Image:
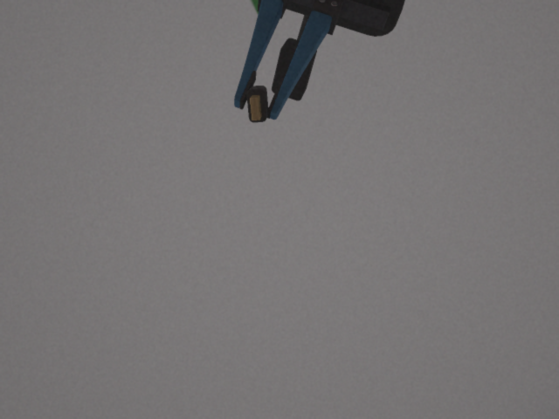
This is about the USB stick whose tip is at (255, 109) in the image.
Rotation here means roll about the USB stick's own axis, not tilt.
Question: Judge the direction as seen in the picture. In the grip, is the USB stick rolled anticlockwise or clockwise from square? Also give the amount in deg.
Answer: 21° anticlockwise
